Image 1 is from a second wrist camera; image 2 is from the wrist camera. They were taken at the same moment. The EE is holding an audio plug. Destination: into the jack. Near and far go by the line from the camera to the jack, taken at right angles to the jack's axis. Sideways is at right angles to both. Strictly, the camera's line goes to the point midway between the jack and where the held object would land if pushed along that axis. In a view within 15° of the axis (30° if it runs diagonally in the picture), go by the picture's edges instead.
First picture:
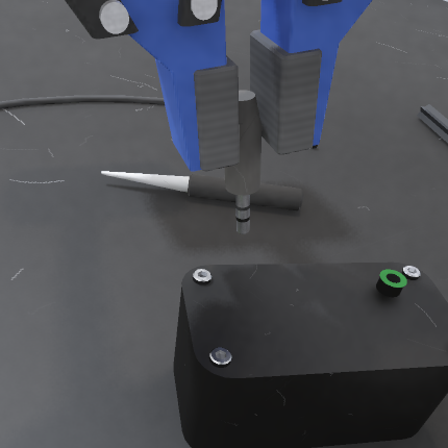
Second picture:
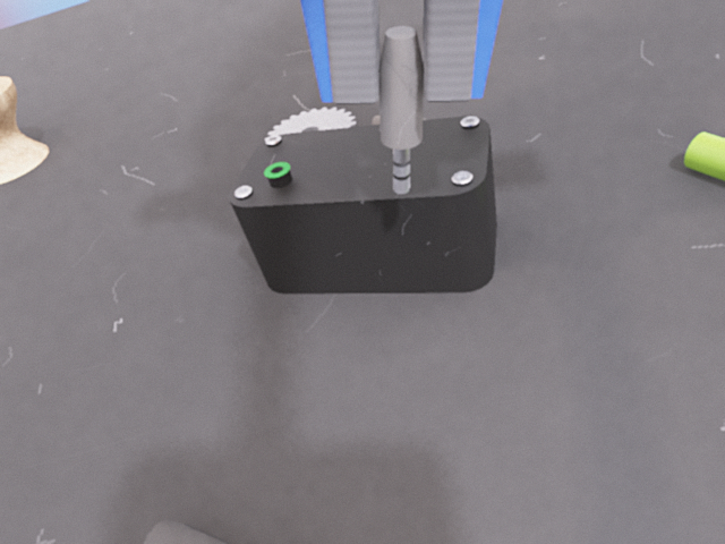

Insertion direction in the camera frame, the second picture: [0.22, 0.72, 0.66]
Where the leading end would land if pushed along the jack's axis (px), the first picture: (241, 239)

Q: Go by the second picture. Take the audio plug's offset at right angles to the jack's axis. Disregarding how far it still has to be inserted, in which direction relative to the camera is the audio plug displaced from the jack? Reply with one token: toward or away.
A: toward

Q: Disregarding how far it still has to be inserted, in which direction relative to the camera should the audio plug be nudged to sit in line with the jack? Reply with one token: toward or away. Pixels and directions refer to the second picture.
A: away
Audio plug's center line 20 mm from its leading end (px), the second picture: (401, 112)
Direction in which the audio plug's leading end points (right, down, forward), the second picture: [0.05, 0.70, 0.71]
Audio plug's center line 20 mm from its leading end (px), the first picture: (242, 163)

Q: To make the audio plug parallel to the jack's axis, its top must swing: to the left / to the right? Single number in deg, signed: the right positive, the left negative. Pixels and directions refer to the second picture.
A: -9
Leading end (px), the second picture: (401, 191)
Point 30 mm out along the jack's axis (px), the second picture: (238, 63)
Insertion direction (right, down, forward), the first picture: [-0.12, 0.70, 0.70]
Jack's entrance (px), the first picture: (393, 278)

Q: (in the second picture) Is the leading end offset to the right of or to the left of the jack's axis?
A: Right
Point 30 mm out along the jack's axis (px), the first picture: (444, 176)
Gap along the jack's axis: 2.7 mm
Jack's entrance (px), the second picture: (277, 170)
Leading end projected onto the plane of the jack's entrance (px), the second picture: (403, 200)
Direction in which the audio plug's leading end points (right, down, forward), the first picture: [0.05, 0.70, 0.71]
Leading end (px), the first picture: (242, 231)

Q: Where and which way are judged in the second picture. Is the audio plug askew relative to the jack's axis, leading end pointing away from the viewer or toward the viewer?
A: Away

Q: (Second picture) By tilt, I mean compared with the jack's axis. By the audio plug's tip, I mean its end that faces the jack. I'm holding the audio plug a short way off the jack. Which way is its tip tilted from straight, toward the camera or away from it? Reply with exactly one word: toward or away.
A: away

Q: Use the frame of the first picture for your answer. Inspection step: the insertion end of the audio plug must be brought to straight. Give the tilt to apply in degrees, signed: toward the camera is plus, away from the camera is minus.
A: 4°

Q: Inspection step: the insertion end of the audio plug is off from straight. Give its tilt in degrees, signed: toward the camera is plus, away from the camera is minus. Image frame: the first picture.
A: -4°

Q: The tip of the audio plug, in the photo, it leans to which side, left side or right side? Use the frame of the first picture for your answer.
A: right

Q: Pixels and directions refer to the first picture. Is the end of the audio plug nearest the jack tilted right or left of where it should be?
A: right
